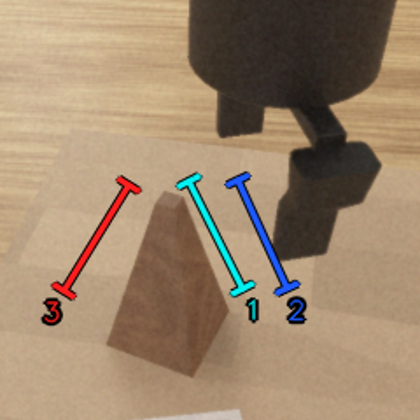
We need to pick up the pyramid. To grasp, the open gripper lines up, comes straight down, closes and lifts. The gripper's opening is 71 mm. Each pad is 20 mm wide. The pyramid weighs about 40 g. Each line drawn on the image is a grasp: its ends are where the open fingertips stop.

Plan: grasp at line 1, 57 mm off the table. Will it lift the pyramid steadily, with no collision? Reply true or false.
false
